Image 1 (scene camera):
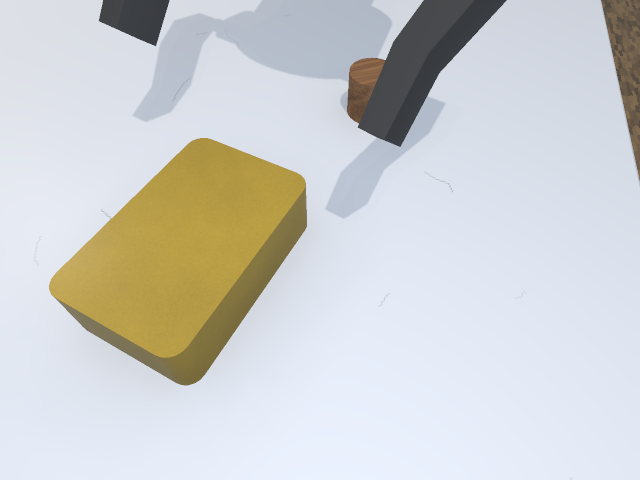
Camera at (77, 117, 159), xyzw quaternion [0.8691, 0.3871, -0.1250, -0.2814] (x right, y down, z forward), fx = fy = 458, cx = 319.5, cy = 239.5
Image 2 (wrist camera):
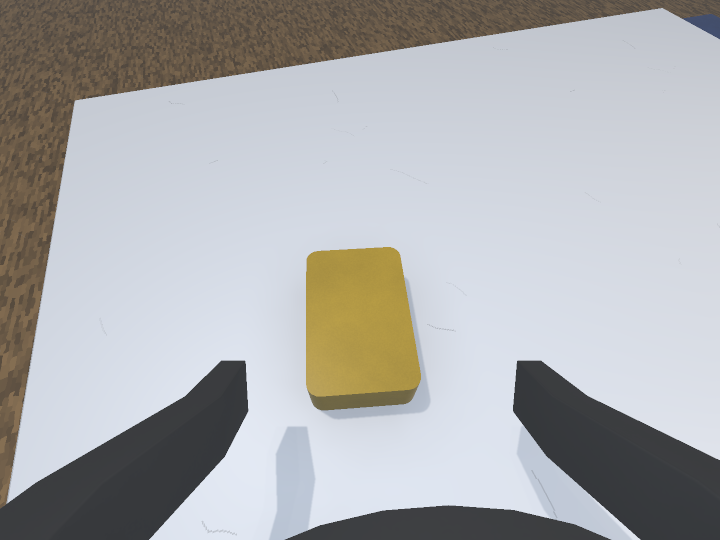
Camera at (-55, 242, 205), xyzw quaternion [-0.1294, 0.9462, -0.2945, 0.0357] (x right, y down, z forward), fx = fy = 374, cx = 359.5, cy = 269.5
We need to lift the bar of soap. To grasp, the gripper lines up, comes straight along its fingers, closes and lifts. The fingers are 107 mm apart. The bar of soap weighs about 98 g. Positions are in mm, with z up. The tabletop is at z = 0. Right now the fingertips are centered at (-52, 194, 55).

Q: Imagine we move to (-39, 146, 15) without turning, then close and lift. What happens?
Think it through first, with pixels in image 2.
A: Open fingertips: (278, 320) and (468, 320)
Their height above the table: 15 mm
Way in: clear.
The fingers overlap it by 27 mm from their tips.
Width at the pads: 57 mm
Once gripped, the pads press on it head-on.
Weight: about 98 g
Center of mass: (358, 322)
The pads can hold that.
Answer: It's held firmly, and lifts cleanly.

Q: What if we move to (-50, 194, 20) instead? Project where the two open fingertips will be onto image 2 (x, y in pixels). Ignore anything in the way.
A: (259, 407) and (483, 407)

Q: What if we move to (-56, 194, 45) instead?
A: (260, 396) and (513, 395)

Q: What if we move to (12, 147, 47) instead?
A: (175, 269) and (384, 269)
